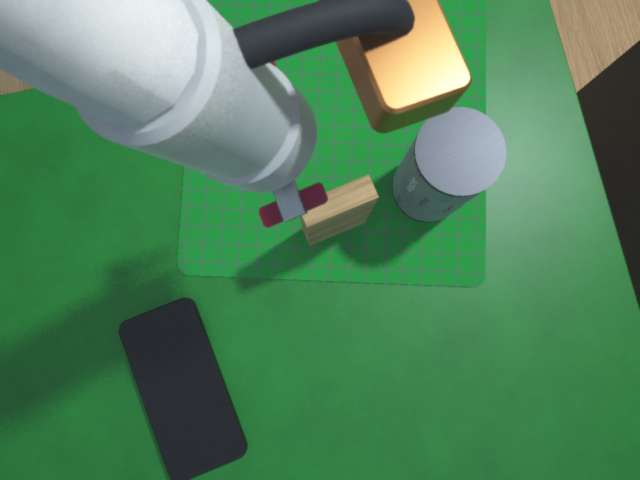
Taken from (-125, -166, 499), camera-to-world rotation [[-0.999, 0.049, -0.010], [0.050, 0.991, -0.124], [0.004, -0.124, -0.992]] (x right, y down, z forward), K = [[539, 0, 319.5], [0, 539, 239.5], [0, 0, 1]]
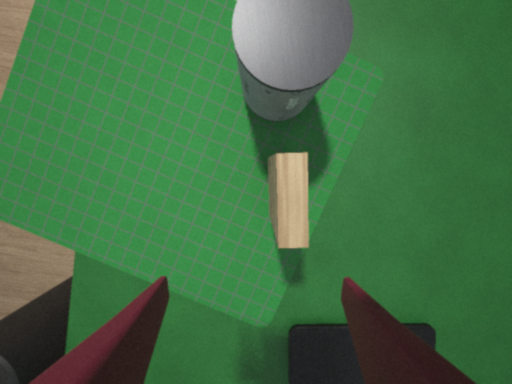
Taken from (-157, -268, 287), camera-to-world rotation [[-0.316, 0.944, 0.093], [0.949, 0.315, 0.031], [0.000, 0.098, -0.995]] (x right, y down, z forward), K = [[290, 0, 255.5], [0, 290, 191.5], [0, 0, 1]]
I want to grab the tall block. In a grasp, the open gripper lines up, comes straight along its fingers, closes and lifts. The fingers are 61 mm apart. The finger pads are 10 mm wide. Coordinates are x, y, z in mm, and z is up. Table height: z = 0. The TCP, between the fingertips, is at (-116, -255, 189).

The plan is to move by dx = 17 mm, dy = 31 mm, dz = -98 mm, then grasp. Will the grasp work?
No.

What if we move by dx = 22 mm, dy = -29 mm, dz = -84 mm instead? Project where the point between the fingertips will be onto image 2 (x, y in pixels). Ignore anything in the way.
(201, 250)

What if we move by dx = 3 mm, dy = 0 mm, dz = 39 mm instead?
(250, 375)

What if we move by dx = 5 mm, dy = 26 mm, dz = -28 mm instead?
(306, 288)

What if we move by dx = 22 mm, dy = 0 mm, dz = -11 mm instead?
(238, 324)

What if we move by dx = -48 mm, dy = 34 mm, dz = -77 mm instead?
(334, 178)

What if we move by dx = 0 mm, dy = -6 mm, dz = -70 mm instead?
(245, 233)

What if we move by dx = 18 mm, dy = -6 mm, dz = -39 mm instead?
(231, 282)
